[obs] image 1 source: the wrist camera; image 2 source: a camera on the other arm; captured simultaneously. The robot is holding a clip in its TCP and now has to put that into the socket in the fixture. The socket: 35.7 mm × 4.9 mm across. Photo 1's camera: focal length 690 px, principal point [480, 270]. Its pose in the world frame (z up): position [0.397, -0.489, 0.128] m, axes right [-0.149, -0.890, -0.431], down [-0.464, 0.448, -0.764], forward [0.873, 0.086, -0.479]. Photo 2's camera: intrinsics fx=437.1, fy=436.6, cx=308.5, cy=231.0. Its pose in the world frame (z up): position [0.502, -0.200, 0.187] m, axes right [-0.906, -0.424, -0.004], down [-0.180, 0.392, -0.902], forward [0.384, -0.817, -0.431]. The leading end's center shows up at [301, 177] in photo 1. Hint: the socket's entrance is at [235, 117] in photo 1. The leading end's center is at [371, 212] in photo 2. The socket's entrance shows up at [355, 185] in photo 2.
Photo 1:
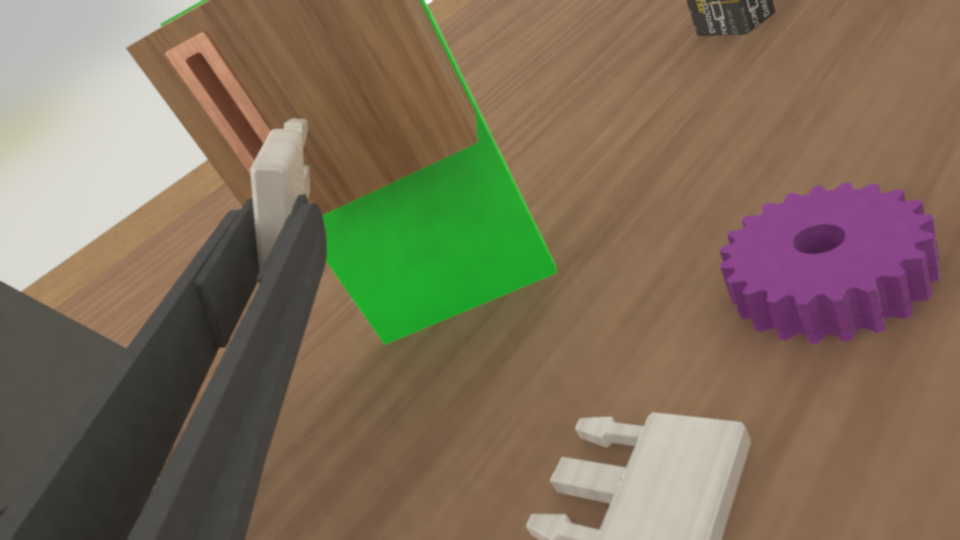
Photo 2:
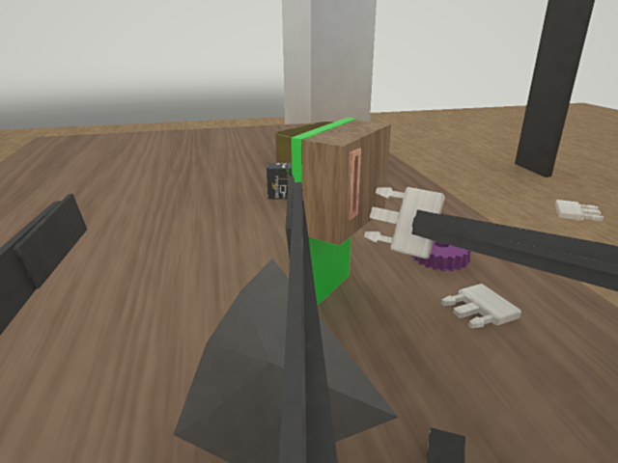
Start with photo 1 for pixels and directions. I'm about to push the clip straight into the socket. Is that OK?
No. Swing the clip's back end 2° left, pivoting on its leading end. Roll it 30° counterclockwise, as seen from its back end. Move the clip 1.67 cm left and 1.37 cm up in the image. Then guide it straight in.

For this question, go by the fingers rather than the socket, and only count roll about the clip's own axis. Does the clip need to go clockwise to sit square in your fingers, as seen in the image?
No

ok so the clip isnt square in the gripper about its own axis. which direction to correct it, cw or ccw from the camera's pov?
ccw

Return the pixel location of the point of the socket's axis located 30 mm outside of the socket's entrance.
[199, 162]

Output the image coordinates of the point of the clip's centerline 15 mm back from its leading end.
[292, 201]

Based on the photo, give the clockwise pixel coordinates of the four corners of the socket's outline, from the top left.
[184, 59], [200, 50], [282, 171], [267, 178]

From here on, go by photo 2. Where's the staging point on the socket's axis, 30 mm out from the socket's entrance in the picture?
[403, 194]

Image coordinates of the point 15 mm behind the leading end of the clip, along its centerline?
[394, 217]

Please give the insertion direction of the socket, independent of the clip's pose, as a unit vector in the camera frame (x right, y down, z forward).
[-0.85, -0.23, 0.48]

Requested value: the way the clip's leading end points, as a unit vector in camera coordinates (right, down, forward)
[-0.87, -0.22, 0.45]

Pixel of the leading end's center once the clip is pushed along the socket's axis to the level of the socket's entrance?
[360, 210]

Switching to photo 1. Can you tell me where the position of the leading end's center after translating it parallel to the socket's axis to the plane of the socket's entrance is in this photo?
[306, 166]

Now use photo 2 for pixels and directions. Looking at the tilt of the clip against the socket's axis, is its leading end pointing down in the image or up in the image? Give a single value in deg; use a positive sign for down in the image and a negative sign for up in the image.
0

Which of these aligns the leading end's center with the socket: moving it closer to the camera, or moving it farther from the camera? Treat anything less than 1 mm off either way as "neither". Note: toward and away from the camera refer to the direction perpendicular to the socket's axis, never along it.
closer

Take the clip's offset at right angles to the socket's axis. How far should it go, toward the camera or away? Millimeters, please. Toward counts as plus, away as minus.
+16.1 mm
